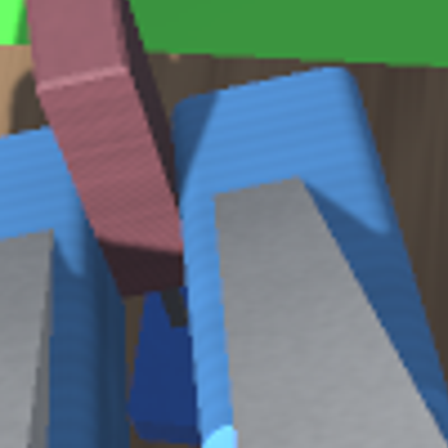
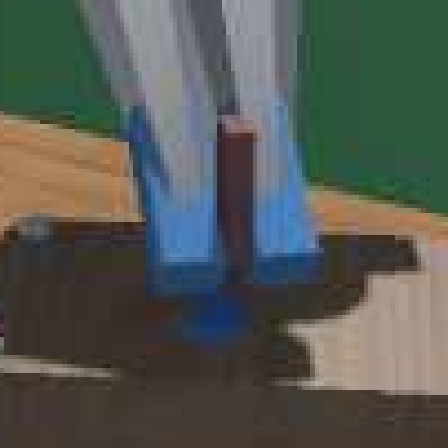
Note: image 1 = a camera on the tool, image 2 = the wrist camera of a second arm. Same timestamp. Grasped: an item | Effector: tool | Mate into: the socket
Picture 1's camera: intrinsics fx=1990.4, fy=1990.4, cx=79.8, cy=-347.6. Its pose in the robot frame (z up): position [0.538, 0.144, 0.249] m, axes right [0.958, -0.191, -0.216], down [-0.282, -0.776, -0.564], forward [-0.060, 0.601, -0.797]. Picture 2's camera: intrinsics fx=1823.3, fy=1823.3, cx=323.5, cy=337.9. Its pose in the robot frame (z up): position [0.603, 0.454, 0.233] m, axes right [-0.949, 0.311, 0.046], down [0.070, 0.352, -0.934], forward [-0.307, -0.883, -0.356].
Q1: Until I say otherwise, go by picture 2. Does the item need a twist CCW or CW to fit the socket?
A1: It needs a 17.2° twist CW.
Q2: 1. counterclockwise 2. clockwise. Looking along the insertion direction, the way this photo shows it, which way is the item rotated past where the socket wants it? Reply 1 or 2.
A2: 1
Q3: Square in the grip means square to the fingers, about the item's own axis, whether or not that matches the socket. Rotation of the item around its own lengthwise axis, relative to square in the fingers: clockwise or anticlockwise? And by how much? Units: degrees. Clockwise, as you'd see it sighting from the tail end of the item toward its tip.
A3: 0.0°
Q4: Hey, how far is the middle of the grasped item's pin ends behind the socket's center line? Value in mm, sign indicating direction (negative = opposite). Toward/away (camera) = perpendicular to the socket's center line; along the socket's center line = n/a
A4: -1.2
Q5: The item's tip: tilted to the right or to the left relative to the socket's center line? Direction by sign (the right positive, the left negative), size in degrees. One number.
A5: 0.0
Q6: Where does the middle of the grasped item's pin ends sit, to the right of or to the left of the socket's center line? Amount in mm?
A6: right, 2.3 mm
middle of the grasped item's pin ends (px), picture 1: (175, 290)
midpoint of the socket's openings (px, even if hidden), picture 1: (215, 322)
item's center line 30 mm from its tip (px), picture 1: (75, 19)
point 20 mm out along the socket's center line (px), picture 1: (159, 158)
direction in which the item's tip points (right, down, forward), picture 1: [0.19, 0.67, 0.72]
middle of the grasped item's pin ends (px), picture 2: (232, 302)
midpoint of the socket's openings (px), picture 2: (218, 307)
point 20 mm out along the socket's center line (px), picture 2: (220, 196)
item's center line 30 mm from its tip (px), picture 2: (236, 131)
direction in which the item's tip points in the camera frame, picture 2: [-0.04, 0.88, 0.48]
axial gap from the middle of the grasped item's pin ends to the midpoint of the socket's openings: 1.6 mm
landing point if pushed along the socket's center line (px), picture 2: (232, 311)
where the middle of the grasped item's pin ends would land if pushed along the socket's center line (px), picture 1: (179, 302)
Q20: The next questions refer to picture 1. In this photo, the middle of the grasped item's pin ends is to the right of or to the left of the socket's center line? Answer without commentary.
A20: left
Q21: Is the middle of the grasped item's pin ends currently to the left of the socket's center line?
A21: yes
